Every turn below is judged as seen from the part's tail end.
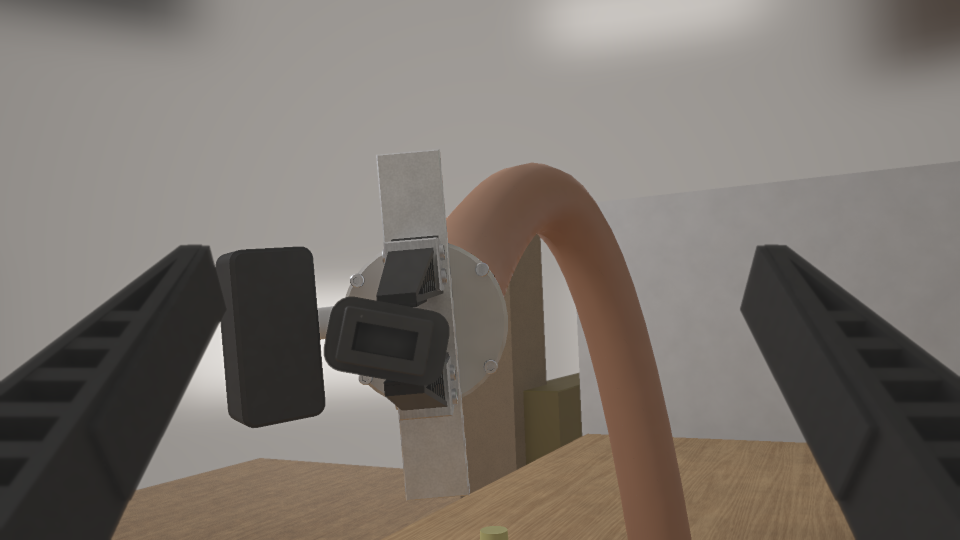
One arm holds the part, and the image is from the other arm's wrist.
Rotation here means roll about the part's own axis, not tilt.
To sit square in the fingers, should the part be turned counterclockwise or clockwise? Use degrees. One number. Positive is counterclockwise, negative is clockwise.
-16
